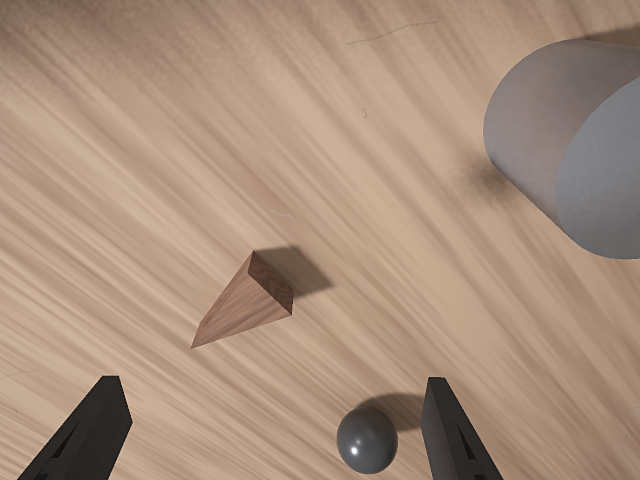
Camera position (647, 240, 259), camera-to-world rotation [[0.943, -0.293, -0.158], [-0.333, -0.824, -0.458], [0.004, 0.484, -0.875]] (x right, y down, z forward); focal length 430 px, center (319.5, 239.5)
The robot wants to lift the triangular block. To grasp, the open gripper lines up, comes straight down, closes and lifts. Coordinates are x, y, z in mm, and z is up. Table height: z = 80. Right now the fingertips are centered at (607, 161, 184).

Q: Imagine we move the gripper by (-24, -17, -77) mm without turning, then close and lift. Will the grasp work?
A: No

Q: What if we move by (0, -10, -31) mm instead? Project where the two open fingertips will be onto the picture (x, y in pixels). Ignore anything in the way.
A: (179, 342) and (410, 343)

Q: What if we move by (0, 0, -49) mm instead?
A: (180, 286) and (394, 288)

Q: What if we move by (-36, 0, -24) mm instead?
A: (55, 365) and (295, 366)

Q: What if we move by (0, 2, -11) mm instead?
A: (137, 363) and (413, 364)

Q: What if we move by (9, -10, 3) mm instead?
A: (172, 426) and (469, 427)

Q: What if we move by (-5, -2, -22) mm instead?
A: (143, 349) and (392, 351)

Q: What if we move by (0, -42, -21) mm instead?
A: (217, 430) and (438, 431)
